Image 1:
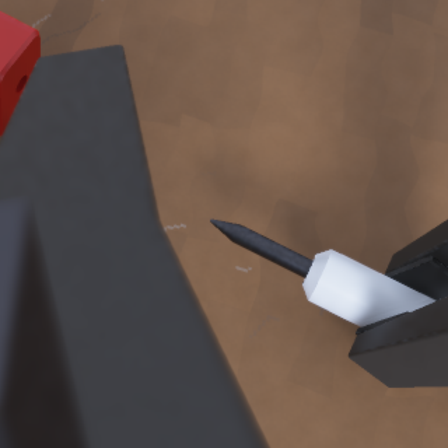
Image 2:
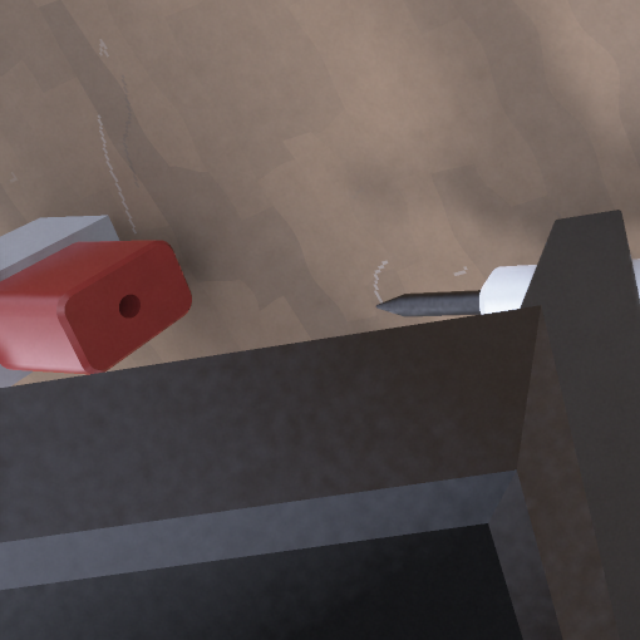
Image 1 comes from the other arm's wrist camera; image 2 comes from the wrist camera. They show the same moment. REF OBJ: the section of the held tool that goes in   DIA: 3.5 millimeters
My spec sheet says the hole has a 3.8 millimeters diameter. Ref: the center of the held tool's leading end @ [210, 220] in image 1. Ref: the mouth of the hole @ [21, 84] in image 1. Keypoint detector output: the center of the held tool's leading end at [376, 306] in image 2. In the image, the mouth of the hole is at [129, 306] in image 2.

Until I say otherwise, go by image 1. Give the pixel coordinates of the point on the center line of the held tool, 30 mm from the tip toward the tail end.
[366, 298]
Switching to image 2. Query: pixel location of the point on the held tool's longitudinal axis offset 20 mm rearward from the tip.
[494, 301]
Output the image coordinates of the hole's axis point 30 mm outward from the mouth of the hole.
[278, 309]
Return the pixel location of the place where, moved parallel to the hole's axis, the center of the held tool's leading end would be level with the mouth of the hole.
[165, 303]
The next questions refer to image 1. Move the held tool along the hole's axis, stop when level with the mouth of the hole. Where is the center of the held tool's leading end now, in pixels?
[13, 112]
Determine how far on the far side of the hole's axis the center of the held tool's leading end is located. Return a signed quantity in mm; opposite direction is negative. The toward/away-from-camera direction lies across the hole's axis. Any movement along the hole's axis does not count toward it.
3.8
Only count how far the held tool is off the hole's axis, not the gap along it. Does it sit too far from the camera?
Yes.
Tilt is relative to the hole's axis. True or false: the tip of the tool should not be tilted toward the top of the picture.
False
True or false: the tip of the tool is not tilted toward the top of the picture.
True
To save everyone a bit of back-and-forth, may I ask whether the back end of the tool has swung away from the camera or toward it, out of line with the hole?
Away
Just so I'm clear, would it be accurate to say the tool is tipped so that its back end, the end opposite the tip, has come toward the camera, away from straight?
No
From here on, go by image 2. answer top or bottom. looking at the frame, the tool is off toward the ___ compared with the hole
top
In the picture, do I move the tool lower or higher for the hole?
Move it lower in the picture.
